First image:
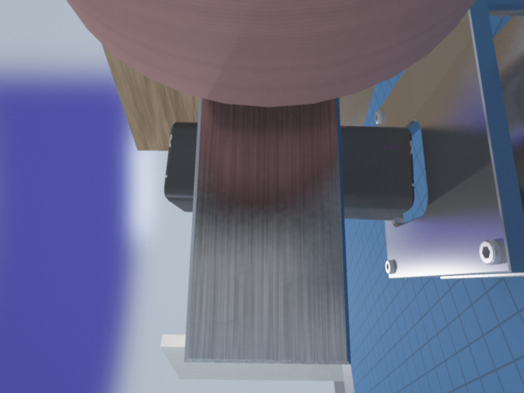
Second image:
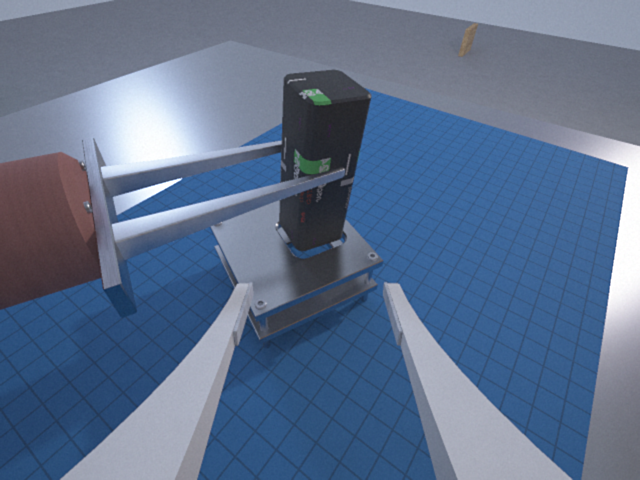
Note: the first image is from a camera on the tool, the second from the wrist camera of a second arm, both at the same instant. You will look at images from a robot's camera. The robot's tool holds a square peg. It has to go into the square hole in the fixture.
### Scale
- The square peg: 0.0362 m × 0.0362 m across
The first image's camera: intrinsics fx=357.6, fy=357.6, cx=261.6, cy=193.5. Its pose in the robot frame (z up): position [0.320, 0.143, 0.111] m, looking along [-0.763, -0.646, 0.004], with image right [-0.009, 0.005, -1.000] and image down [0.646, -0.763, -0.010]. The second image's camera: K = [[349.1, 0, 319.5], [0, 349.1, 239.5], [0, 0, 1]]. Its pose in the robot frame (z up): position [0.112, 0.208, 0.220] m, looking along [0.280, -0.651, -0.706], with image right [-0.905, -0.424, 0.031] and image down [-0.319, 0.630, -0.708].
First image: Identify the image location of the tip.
(400, 176)

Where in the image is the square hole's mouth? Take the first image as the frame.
(403, 176)

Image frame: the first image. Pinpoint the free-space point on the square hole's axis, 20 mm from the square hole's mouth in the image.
(359, 176)

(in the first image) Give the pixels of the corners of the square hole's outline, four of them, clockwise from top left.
(418, 114), (428, 211), (391, 227), (385, 150)

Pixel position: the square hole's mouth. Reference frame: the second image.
(310, 231)

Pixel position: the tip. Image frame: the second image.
(310, 229)

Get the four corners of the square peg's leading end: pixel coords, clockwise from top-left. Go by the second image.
(278, 220), (319, 209), (342, 238), (299, 252)

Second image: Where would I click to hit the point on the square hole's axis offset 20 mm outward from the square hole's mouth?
(311, 210)

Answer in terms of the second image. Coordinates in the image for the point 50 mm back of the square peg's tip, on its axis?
(317, 171)

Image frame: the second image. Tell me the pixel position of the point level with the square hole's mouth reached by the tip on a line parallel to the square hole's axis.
(309, 231)

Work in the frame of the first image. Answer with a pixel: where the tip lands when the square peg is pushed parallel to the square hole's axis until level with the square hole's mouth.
(404, 176)

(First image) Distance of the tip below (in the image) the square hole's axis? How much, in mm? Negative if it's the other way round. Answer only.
0.2

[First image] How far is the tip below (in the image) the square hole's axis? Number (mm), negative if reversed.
0.2

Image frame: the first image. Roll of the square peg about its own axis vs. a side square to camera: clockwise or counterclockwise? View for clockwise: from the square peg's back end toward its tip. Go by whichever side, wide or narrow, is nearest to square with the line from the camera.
Counterclockwise

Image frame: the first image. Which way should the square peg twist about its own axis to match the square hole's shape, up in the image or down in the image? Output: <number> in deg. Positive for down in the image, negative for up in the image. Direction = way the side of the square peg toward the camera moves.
-1

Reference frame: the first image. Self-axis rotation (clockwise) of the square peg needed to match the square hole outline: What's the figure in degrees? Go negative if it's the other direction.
-1

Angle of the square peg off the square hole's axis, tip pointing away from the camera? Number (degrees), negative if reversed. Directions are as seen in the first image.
-4

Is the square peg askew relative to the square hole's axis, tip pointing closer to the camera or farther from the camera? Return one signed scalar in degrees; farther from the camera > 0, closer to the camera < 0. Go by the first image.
-4

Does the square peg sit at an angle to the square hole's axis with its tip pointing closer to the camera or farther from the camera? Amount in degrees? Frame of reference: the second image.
Farther, 1°
